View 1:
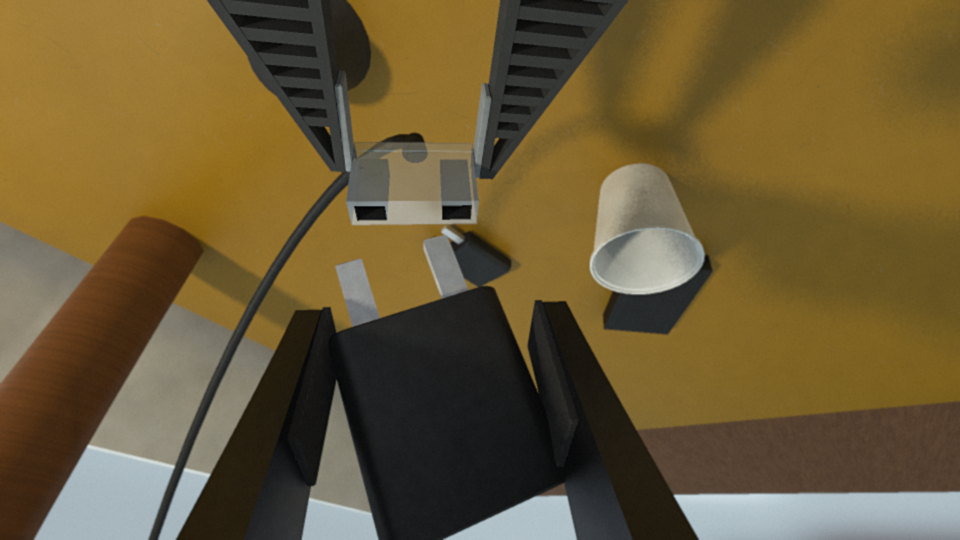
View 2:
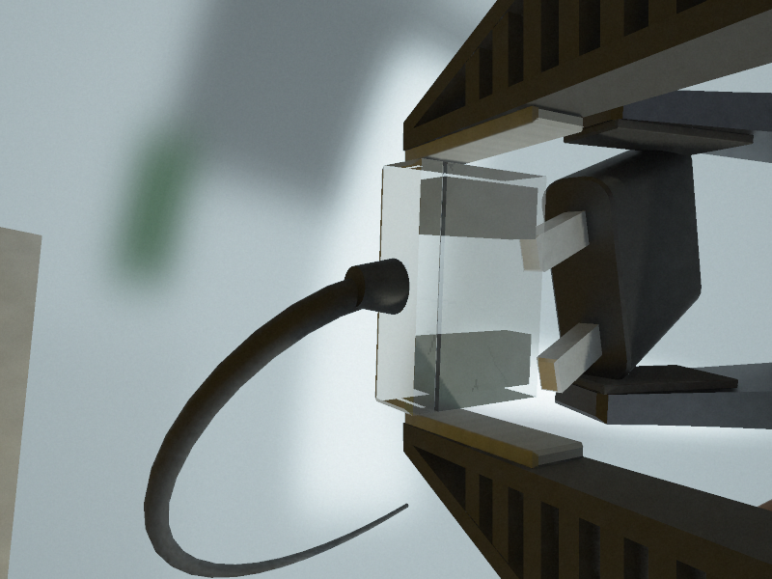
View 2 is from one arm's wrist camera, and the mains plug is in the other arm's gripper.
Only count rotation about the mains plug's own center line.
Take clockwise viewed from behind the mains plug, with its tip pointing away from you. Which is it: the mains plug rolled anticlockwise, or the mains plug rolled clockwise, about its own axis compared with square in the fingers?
clockwise
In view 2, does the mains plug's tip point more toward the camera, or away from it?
toward
